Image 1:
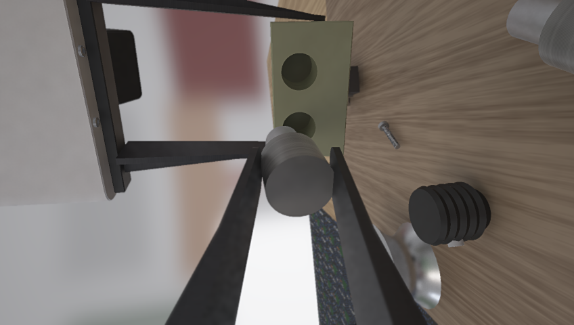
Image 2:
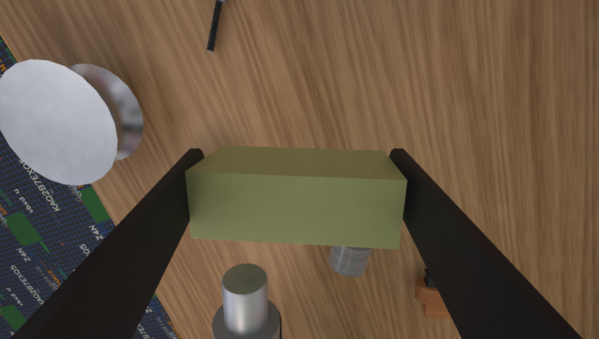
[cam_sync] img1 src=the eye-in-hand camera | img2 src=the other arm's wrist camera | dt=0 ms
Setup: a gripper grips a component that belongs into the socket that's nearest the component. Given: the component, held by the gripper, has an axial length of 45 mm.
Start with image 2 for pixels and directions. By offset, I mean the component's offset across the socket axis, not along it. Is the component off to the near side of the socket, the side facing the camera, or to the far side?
near
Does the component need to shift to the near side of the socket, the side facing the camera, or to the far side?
far
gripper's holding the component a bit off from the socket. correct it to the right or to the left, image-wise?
to the right
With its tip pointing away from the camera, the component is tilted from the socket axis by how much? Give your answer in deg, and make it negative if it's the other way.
-7
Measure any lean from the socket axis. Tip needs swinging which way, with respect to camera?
Away from the camera.
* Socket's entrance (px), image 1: (299, 128)
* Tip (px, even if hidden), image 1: (282, 141)
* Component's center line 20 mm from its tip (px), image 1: (289, 158)
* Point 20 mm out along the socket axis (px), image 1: (302, 141)
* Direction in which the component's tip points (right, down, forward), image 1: [-0.17, -0.46, 0.87]
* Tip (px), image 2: (244, 278)
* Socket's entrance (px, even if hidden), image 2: (250, 223)
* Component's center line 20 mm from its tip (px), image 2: (246, 315)
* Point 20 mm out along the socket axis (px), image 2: (252, 266)
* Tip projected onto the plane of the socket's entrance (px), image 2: (243, 236)
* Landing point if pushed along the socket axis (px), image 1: (280, 129)
